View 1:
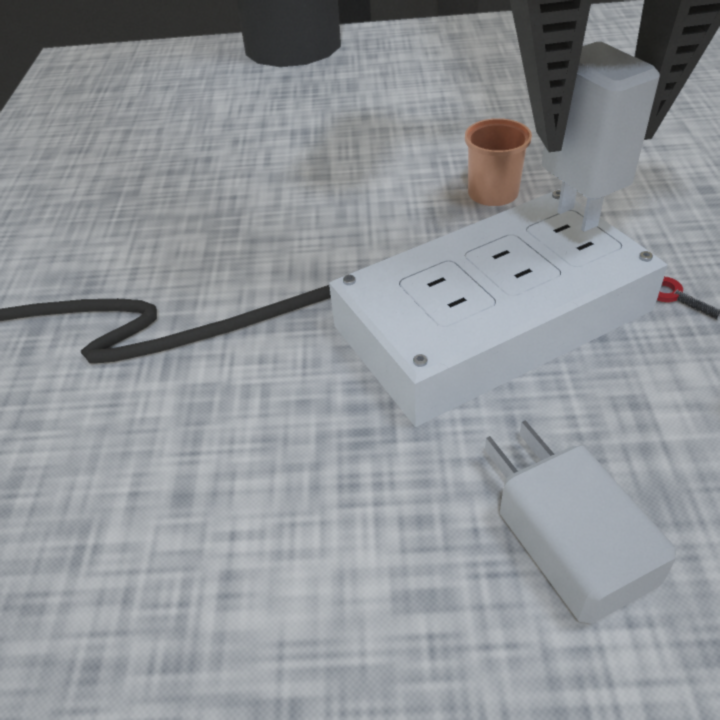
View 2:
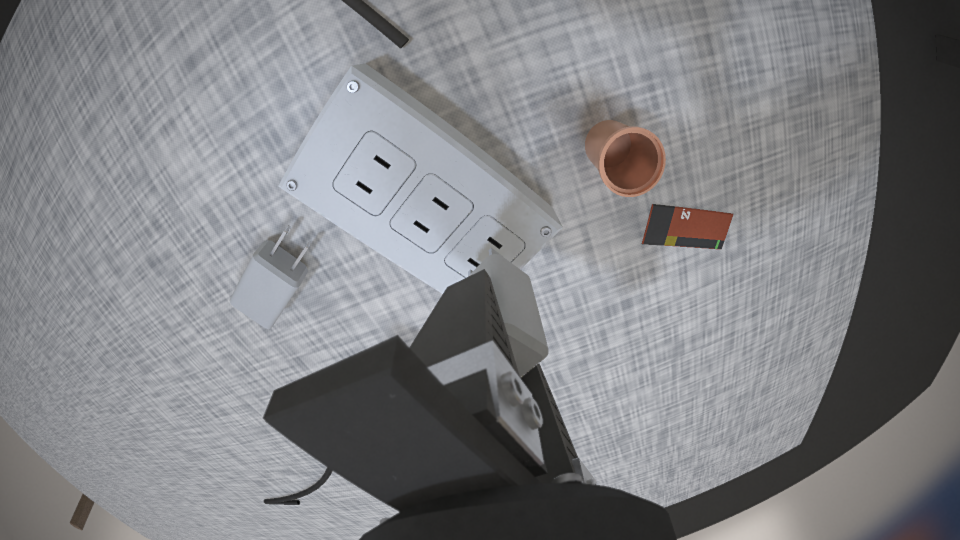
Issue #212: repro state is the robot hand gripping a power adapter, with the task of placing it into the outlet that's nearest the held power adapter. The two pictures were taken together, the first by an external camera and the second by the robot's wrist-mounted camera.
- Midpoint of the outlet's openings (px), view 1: [573, 237]
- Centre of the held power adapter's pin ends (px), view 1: [577, 219]
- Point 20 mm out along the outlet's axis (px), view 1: [582, 190]
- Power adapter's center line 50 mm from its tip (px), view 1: [603, 84]
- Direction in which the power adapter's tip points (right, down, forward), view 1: [0.07, 0.69, 0.73]
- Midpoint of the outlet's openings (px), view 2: [484, 253]
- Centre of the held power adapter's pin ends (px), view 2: [485, 263]
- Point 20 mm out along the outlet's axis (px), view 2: [487, 279]
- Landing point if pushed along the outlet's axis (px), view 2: [484, 253]
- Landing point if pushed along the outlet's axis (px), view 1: [573, 237]

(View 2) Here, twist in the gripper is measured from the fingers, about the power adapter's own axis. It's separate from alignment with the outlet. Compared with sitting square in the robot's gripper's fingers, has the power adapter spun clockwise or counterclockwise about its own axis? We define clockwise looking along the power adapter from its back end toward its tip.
Counterclockwise

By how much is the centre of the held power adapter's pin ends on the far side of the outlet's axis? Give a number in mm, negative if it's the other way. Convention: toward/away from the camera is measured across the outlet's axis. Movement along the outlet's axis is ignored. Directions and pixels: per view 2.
0.2

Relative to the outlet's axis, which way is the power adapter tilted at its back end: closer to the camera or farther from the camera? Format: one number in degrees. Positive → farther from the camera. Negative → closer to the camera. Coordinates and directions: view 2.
0.1

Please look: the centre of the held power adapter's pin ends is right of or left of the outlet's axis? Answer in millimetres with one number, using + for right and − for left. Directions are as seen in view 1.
0.2
